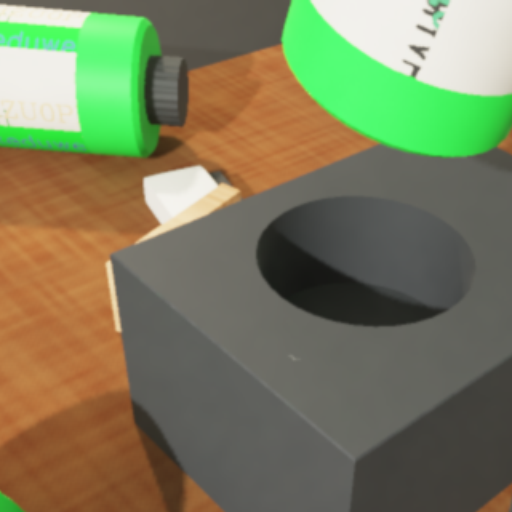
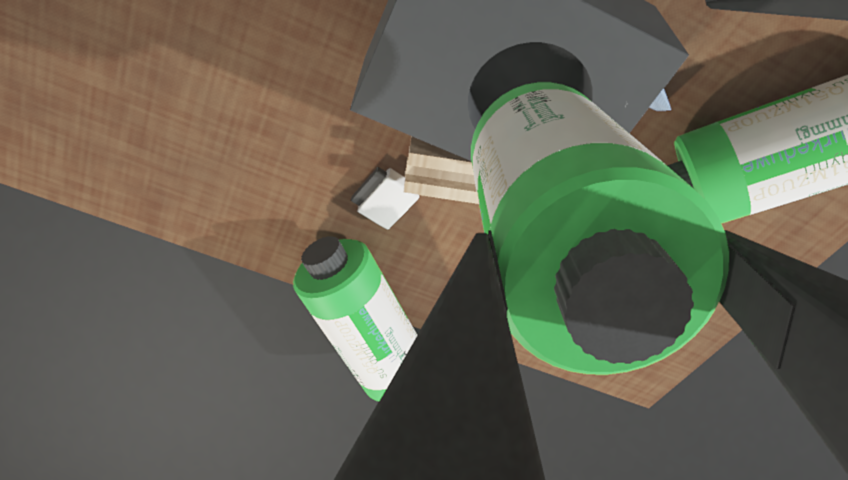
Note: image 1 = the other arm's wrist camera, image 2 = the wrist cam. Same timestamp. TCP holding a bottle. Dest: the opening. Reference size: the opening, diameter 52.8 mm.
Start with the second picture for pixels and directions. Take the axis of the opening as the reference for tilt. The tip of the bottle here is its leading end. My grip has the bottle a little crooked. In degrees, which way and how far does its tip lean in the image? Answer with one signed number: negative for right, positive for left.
6°
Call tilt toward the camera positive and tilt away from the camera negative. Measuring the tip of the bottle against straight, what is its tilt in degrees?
-15°
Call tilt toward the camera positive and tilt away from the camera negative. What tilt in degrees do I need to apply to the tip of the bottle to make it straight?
+15°
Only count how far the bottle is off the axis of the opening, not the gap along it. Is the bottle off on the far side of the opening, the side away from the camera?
No
